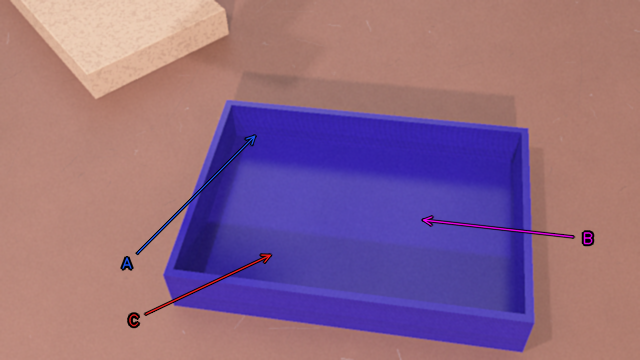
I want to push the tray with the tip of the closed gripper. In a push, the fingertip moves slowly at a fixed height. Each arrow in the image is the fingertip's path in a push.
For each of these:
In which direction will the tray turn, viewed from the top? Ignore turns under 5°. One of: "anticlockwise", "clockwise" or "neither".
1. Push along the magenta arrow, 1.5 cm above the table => neither
